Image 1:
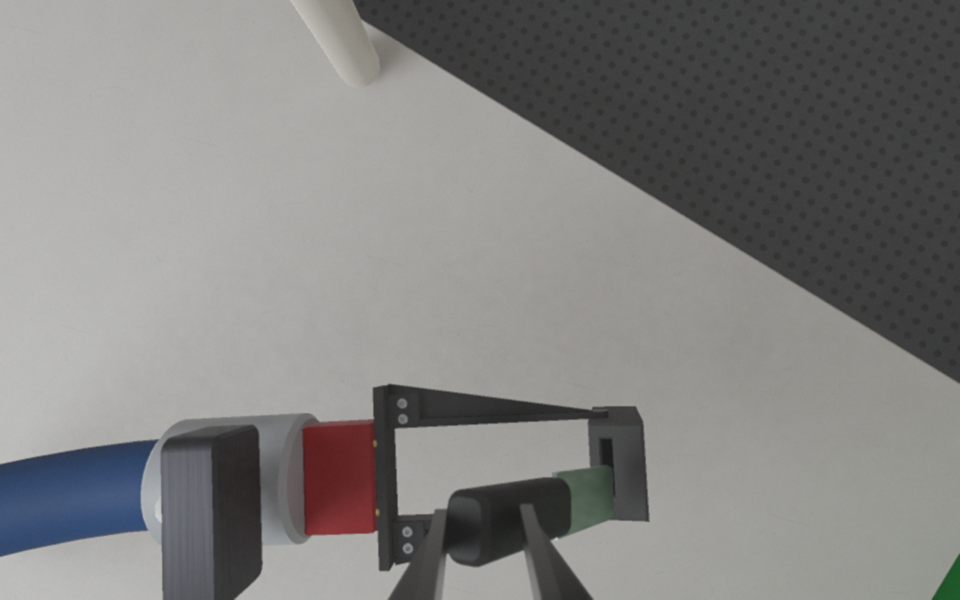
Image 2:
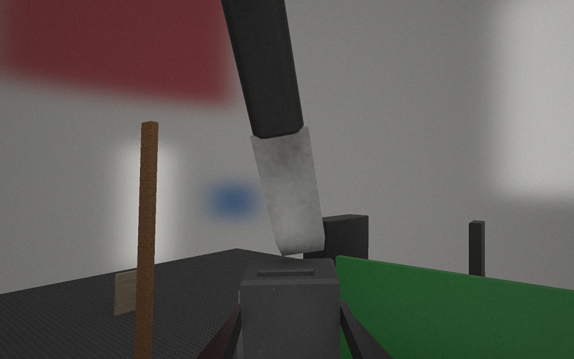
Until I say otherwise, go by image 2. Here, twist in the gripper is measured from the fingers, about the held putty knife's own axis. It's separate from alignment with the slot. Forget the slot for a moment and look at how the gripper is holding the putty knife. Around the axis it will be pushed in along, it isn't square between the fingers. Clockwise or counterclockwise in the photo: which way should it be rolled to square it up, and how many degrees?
counterclockwise, 5 degrees

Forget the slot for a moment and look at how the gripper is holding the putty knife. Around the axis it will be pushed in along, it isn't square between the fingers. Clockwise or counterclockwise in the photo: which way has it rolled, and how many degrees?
clockwise, 5 degrees

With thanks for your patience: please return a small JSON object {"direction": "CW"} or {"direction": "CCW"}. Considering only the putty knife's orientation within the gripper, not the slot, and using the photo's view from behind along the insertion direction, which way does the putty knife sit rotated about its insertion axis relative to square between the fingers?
{"direction": "CW"}

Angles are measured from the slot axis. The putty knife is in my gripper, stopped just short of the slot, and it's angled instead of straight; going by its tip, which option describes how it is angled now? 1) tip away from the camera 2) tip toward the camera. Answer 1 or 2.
1

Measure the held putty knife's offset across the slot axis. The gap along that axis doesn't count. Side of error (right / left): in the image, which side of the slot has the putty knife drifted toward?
Right

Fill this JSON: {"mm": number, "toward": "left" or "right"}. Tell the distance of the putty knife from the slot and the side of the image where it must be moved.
{"mm": 8.8, "toward": "left"}

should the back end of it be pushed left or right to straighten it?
right

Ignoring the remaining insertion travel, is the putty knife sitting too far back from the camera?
Yes.

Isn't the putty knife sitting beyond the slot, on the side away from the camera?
Yes

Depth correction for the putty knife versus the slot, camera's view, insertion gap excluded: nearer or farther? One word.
nearer
